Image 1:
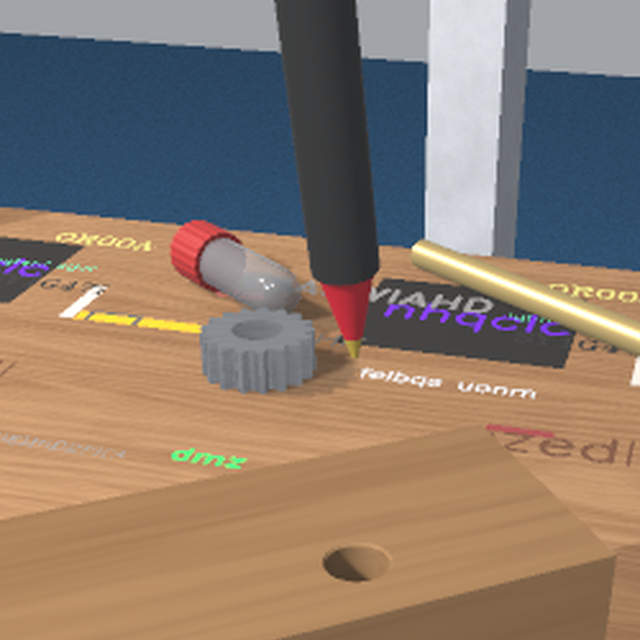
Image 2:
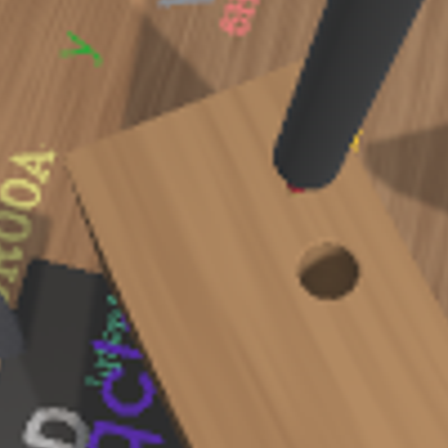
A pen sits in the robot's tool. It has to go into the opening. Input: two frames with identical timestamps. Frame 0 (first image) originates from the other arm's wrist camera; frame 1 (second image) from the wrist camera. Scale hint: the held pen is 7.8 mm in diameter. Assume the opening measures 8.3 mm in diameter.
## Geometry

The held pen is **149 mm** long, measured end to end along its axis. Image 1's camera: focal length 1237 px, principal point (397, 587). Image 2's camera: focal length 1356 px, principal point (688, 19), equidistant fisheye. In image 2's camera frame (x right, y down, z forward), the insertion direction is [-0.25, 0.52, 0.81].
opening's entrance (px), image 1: (357, 561)
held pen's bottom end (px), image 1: (355, 356)
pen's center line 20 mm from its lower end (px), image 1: (337, 195)
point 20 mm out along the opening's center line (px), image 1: (356, 419)
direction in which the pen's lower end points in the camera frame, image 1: [0.07, 0.73, 0.68]
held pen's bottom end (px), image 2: (292, 192)
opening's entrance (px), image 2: (327, 269)
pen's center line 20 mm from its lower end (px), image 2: (319, 128)
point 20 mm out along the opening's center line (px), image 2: (330, 210)
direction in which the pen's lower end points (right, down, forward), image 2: [-0.40, 0.45, 0.80]
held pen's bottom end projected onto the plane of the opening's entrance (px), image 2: (294, 271)
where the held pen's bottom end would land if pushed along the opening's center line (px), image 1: (357, 541)

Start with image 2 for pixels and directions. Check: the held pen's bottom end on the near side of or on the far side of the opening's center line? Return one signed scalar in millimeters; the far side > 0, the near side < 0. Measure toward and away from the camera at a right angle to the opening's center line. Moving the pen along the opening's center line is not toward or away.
-0.4

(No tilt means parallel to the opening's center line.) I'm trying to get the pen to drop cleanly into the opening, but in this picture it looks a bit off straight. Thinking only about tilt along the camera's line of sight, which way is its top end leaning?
Toward the camera

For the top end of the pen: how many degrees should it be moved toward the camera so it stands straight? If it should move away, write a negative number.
-4°

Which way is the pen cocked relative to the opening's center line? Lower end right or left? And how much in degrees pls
8 degrees left

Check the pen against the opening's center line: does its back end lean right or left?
right
